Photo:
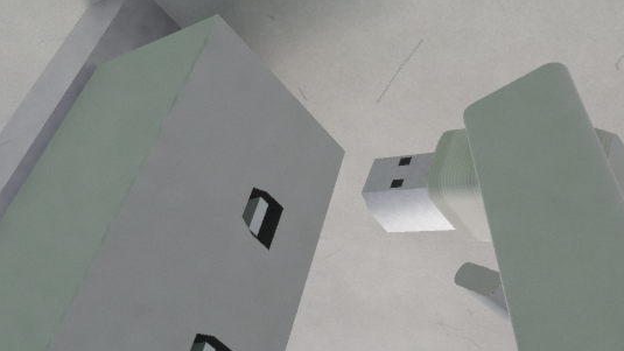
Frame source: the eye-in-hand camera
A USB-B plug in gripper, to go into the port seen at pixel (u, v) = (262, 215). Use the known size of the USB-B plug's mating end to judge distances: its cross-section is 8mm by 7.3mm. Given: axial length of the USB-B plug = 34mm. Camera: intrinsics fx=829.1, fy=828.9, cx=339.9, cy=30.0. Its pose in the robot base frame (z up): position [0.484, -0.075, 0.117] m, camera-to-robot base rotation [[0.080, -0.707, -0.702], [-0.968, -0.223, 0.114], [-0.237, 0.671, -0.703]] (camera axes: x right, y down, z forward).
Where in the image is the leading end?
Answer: (381, 191)

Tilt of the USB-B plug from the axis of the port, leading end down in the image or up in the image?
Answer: Up

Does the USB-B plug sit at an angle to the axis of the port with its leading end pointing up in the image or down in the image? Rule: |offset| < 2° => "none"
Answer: Up

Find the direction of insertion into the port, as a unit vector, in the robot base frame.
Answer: [-0.65, 0.76, 0.00]

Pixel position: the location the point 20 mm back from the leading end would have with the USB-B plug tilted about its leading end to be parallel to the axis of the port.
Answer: (513, 161)

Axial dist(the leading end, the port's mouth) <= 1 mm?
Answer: No

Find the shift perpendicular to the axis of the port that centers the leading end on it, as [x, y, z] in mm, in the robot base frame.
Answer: [-5.7, -4.9, -8.0]

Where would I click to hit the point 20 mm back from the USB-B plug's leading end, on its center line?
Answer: (512, 181)

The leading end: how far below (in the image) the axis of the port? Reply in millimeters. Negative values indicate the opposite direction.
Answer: 1

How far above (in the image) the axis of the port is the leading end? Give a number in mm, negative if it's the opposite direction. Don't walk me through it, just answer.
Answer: -1

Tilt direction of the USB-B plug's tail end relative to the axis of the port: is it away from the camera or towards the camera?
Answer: Towards

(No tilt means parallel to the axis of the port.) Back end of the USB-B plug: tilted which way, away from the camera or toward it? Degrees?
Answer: Toward the camera, 4°

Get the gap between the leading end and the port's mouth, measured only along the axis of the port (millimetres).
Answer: 32

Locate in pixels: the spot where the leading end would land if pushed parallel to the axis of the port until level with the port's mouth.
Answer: (217, 229)

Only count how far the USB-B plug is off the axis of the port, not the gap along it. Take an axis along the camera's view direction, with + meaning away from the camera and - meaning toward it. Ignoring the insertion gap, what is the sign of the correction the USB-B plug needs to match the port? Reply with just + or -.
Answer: +

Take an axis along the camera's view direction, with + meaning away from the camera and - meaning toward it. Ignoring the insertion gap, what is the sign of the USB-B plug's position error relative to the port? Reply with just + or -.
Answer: -

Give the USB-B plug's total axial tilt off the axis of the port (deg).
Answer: 8
